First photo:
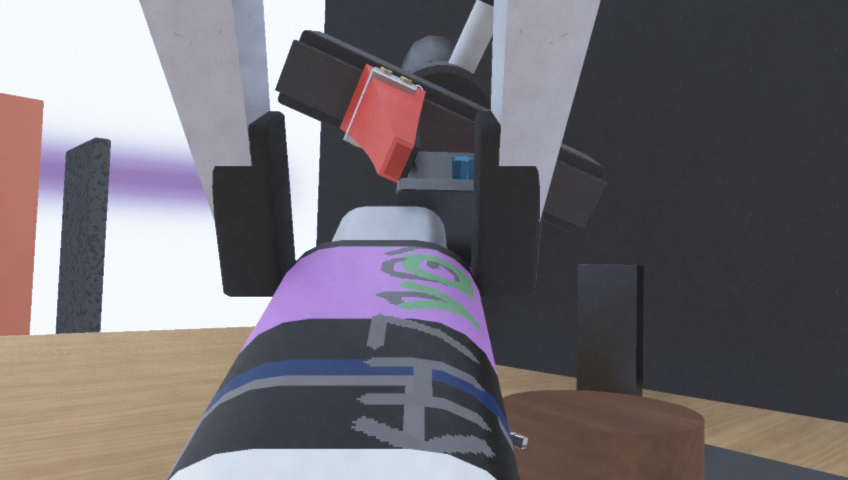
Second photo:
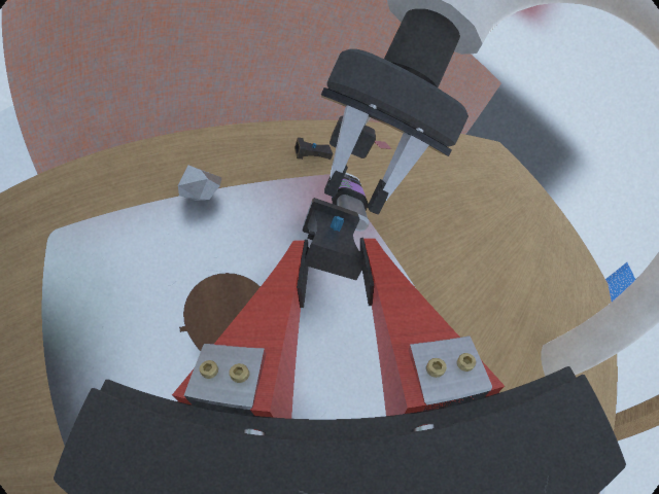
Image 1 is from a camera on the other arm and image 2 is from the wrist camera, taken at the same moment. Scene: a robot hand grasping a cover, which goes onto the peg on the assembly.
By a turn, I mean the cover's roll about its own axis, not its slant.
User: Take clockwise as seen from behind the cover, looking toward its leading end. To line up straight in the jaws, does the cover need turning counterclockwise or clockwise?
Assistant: Counterclockwise

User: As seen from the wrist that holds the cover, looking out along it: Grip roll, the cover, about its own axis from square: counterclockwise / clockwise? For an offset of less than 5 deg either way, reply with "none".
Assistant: Clockwise

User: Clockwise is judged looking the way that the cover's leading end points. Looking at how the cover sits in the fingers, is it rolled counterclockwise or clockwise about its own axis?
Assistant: Clockwise

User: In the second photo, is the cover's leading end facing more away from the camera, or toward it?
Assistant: Away
